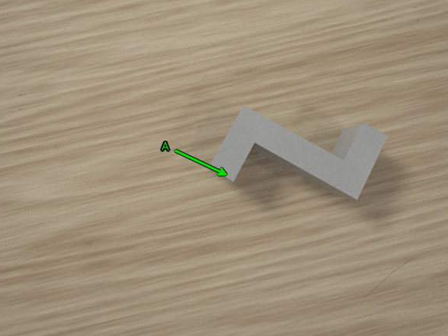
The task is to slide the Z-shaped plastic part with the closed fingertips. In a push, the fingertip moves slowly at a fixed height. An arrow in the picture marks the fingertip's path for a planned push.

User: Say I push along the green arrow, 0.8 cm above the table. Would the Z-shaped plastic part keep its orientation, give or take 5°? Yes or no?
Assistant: No
